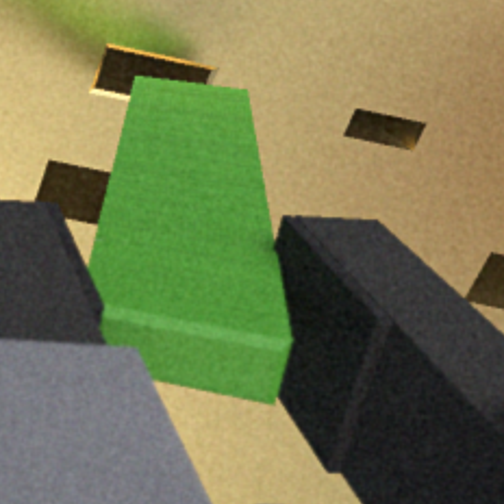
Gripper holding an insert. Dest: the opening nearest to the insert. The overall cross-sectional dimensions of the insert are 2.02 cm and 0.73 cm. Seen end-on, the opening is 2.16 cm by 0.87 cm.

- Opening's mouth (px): (153, 80)
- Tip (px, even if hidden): (186, 100)
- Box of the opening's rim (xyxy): [94, 48, 213, 111]
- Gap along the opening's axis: 11 mm
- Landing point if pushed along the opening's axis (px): (170, 82)
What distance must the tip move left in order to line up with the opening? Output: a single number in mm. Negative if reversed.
3
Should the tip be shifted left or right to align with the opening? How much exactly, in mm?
Left, 3 mm
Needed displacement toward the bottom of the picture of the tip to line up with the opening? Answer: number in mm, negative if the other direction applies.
0
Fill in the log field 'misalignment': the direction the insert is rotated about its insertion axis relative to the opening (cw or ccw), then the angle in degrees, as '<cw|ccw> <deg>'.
ccw 9
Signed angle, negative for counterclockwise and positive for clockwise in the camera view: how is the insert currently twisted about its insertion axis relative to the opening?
-9°
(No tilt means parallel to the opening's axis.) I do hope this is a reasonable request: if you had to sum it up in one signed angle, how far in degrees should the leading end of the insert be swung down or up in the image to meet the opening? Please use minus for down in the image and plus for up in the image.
+4°
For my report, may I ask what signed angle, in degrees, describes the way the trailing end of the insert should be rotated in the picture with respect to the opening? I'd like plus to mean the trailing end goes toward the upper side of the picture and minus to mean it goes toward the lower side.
-4°
